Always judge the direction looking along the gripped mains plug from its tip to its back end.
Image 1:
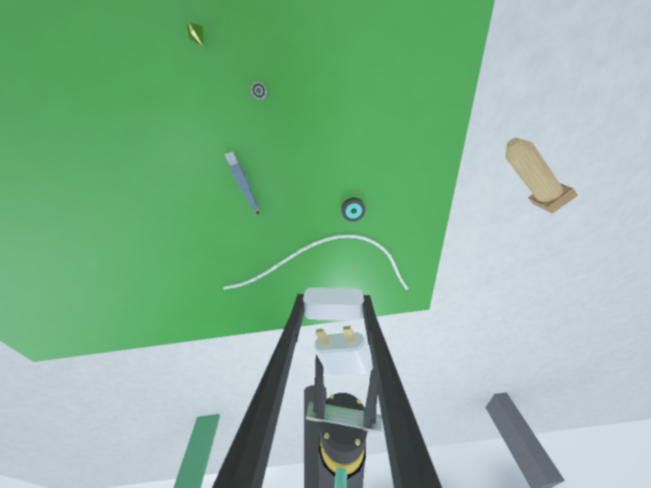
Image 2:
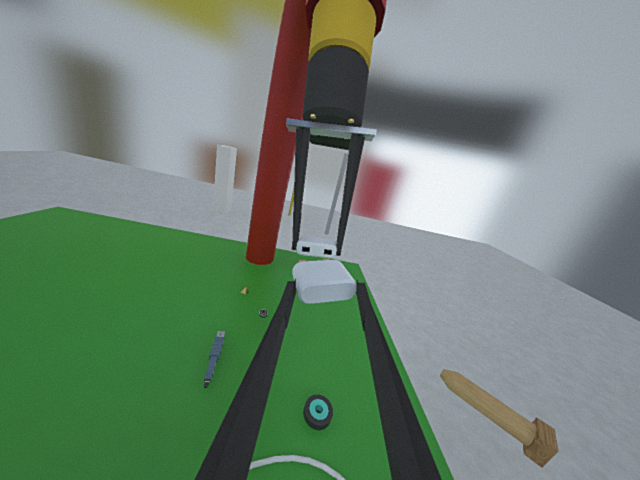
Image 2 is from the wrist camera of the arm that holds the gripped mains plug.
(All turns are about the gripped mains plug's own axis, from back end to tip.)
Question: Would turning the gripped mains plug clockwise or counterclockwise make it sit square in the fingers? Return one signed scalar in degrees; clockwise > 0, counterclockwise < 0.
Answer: 3
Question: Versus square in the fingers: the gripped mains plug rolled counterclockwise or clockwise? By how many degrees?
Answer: 3 deg counterclockwise
